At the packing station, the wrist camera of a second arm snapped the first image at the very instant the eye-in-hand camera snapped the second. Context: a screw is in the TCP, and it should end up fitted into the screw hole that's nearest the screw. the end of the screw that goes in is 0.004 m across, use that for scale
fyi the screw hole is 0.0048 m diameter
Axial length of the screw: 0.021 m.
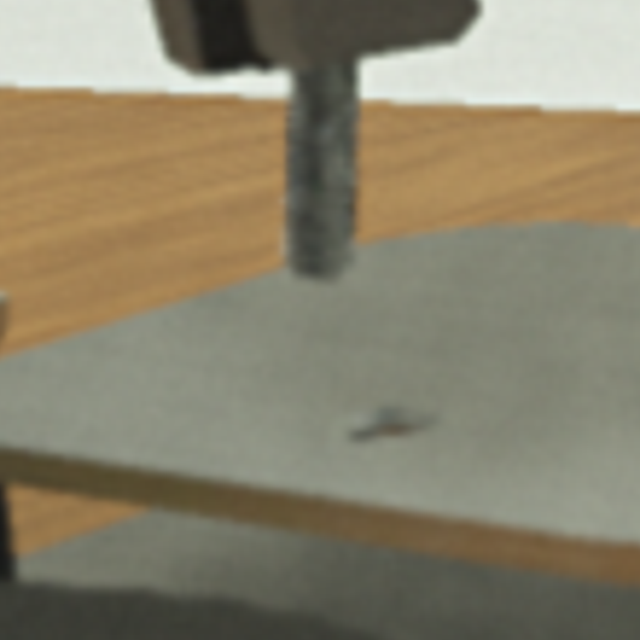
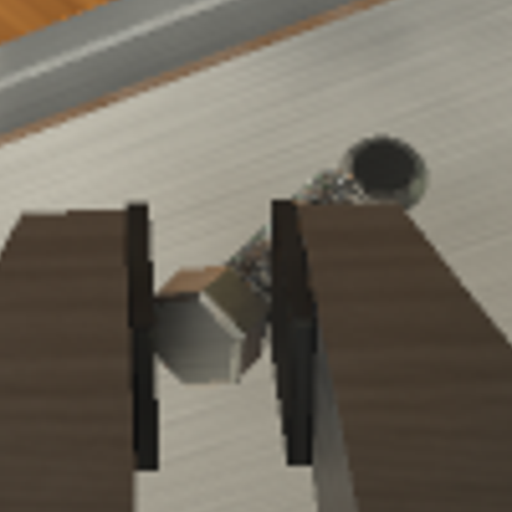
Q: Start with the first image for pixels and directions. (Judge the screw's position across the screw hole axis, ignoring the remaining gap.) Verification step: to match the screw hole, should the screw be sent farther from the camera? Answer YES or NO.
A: YES
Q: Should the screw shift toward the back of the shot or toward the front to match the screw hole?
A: Toward the back
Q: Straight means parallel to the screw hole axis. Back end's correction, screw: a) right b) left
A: b
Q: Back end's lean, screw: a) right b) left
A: a
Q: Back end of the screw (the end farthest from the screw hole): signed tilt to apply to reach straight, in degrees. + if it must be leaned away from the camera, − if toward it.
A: 20°
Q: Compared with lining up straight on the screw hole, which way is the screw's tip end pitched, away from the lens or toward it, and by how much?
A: Away from the lens, 20°
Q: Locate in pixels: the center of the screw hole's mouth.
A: (383, 422)
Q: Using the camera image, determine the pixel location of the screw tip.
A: (319, 265)
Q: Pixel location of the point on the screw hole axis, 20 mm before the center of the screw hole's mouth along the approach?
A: (347, 64)
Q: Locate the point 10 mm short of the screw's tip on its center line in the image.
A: (323, 105)
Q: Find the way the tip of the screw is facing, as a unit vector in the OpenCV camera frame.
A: [-0.05, 0.88, 0.47]
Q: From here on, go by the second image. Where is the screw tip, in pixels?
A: (338, 195)
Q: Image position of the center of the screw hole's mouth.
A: (382, 176)
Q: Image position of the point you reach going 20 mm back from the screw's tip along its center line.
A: (197, 336)
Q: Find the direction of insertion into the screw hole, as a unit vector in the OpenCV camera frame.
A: [0.18, -0.49, 0.85]
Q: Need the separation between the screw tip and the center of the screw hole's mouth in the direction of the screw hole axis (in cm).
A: 1.0 cm
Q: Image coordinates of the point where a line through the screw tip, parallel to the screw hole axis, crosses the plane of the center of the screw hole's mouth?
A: (346, 128)
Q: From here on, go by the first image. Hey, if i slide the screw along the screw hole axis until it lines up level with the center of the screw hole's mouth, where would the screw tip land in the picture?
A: (337, 444)
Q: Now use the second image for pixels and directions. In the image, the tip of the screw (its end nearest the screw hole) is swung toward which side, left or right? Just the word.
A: right
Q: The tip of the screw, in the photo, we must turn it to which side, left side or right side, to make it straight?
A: left
